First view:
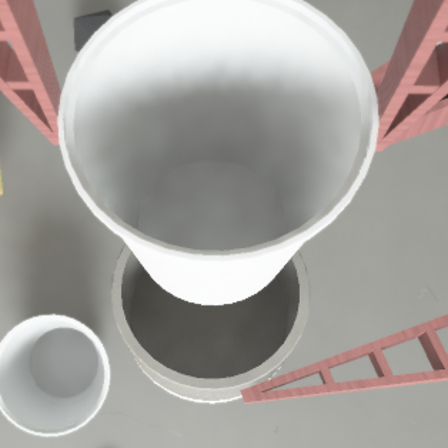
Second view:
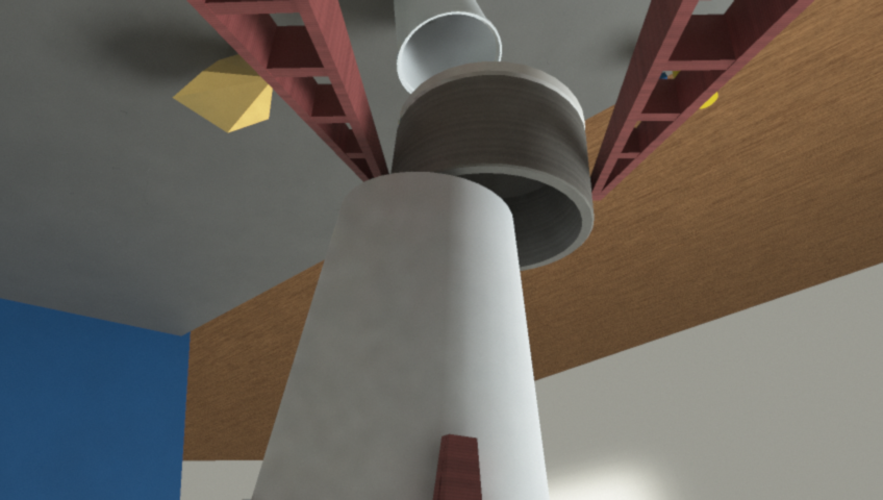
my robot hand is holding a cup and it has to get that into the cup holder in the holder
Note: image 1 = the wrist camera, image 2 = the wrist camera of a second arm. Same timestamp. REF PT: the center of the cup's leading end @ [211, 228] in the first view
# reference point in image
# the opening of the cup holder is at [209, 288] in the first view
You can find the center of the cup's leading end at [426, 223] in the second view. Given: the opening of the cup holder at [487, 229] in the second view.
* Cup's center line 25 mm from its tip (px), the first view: [212, 192]
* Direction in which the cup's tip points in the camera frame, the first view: [0.10, 0.35, 0.93]
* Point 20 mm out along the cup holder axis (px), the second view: [485, 302]
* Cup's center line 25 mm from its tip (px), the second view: [418, 320]
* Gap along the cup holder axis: 2.4 mm
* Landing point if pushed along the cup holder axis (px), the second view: [427, 215]
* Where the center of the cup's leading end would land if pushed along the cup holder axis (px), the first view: [211, 231]

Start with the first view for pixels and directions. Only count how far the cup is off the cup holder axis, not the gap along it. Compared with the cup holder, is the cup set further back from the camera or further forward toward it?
Further back

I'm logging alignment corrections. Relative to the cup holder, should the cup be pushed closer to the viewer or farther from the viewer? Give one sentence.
It should be pushed closer to the viewer.

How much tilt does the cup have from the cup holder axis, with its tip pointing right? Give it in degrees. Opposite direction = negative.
0
